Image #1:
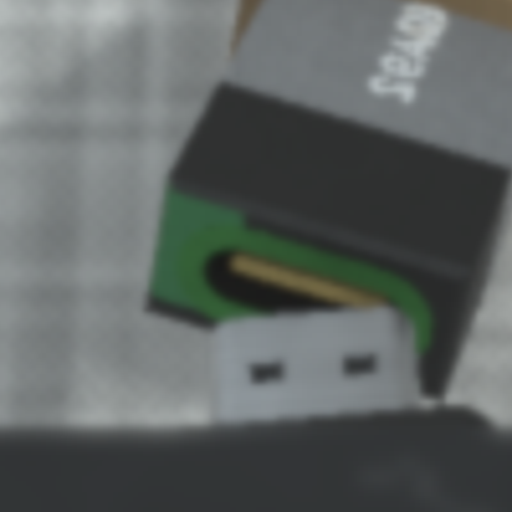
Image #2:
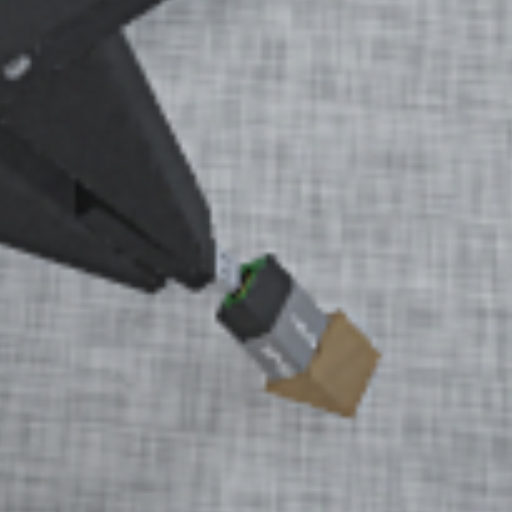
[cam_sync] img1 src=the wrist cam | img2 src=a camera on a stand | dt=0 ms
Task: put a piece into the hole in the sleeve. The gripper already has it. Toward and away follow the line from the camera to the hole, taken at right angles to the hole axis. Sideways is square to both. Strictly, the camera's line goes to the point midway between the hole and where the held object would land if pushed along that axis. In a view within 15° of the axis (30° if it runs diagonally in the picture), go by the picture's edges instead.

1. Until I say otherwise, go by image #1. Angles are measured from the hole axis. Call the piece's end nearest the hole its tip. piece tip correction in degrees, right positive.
19

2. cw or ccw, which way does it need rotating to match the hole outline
cw

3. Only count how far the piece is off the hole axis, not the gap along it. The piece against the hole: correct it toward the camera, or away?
away

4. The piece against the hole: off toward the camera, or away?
toward the camera

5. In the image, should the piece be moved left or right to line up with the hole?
Left
